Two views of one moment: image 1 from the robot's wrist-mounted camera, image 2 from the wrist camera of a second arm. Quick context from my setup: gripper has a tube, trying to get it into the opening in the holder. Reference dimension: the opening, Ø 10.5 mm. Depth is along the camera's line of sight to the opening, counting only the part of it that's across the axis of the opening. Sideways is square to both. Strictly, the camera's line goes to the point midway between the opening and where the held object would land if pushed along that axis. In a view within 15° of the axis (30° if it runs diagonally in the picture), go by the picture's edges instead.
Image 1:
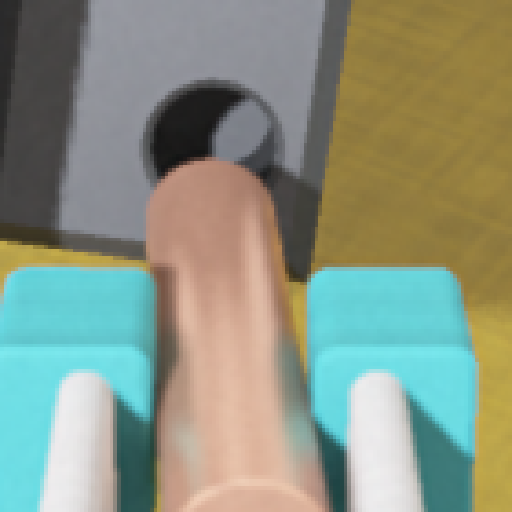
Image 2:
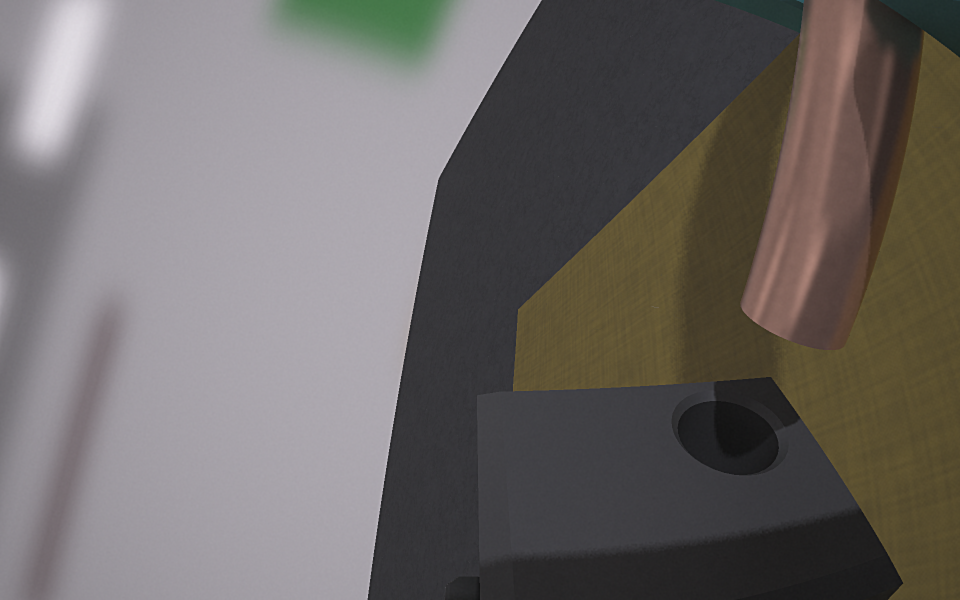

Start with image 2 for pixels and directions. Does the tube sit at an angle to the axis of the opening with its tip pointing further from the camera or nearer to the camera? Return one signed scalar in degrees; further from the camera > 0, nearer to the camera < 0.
-7.3

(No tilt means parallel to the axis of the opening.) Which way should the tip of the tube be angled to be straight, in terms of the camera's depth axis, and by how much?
Away from the camera, 7.3°

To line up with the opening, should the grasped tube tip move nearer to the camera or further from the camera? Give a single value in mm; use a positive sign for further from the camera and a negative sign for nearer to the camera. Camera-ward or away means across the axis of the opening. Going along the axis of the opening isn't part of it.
-2.2

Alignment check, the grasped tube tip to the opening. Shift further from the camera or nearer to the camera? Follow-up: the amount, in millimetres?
Nearer, 2.2 mm

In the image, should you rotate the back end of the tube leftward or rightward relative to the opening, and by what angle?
Leftward, 3.0°

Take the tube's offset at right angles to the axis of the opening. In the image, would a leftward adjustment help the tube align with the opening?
Yes

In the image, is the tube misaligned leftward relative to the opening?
No

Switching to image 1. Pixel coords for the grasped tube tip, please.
(210, 220)

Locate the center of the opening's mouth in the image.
(213, 150)

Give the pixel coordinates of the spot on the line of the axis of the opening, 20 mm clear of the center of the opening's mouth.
(211, 207)

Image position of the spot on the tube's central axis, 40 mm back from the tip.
(237, 447)

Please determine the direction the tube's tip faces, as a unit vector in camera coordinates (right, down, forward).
[-0.03, -0.35, 0.94]

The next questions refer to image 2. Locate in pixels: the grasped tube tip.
(793, 320)

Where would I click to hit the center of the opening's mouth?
(731, 429)

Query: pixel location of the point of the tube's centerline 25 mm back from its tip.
(862, 28)

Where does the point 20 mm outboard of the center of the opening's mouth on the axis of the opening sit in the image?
(790, 228)

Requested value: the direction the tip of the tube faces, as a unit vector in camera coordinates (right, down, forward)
[-0.11, 0.90, 0.41]

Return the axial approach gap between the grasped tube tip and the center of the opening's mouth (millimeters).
11.7 mm

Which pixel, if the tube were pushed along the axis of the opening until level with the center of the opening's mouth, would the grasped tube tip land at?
(757, 424)

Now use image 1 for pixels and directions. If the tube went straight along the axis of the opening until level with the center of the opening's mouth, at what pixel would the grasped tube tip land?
(210, 186)
